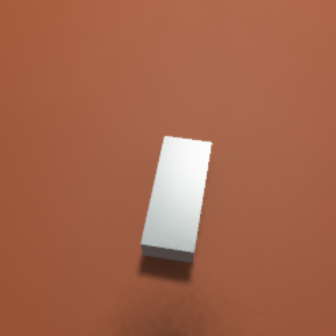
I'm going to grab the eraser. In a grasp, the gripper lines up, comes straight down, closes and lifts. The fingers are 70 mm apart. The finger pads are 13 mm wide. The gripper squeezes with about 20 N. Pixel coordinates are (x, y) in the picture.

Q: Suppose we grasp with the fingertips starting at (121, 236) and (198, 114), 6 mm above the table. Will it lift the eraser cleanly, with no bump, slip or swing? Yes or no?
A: No
